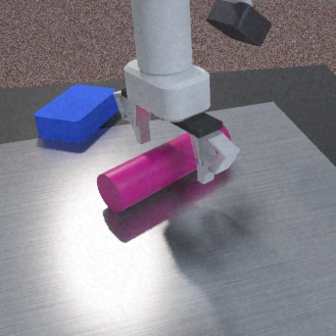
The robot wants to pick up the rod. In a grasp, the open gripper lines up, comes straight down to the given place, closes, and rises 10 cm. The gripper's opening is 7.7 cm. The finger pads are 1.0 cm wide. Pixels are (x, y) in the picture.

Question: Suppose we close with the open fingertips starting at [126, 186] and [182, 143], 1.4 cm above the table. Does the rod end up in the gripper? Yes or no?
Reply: No
